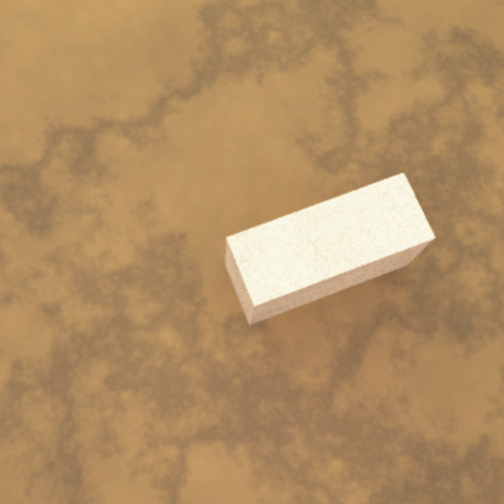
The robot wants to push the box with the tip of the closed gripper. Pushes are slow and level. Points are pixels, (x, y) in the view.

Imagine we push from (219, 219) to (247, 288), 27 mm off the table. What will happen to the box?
It slides, and turns counterclockwise by about 25° (seen from above).
